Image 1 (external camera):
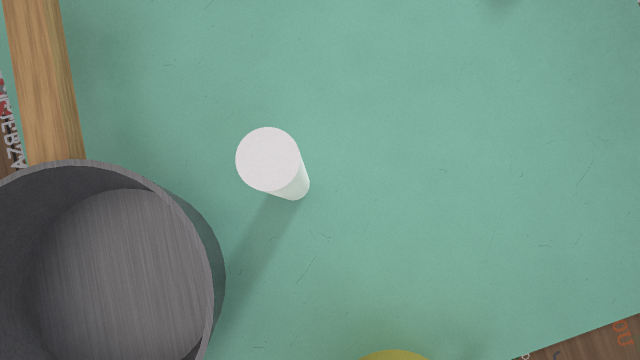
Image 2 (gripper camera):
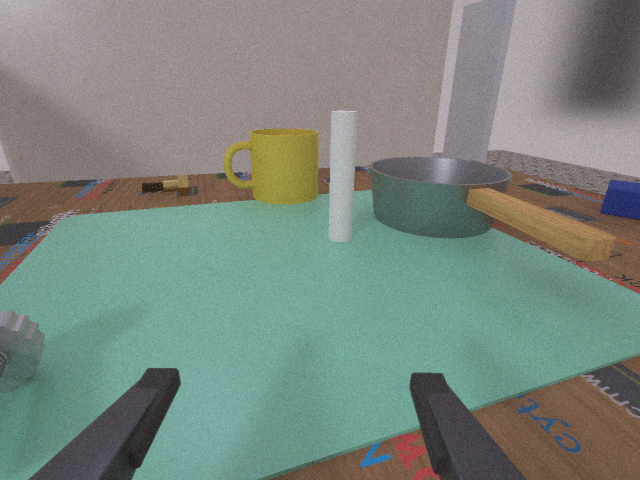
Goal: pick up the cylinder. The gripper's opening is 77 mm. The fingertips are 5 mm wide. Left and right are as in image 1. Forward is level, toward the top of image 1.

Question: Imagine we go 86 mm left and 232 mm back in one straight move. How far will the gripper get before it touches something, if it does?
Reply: About 232 mm
